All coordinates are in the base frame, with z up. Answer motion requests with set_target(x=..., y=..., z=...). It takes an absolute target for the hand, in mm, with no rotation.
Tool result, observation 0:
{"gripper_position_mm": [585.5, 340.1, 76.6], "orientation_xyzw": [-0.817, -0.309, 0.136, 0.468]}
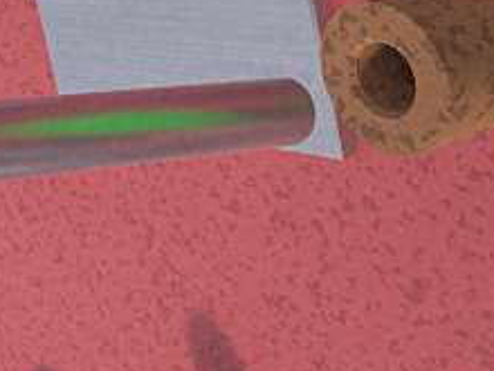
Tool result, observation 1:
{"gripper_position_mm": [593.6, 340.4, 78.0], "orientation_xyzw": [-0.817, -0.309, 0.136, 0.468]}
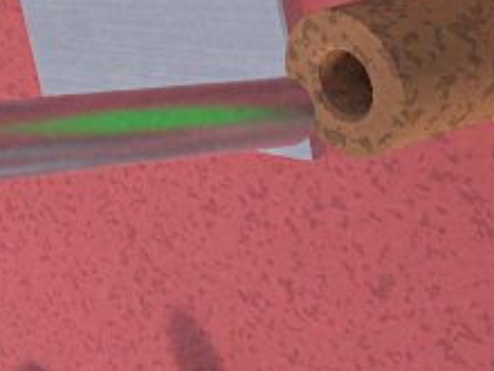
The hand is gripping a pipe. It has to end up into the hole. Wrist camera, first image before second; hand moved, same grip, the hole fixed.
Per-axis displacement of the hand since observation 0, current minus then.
[8.1, 0.3, 1.4]
